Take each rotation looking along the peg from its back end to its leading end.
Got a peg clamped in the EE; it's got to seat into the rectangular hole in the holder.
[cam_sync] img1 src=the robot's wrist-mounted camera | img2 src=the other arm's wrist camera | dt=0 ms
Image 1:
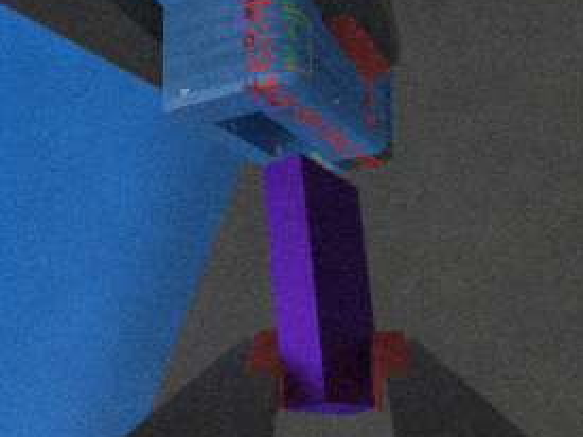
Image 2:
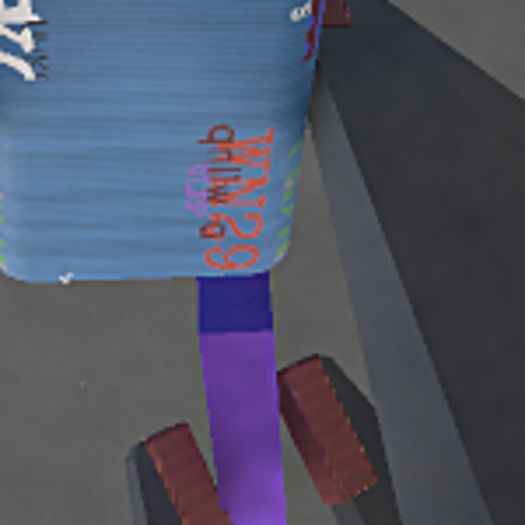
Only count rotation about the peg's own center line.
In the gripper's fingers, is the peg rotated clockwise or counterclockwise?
Counterclockwise
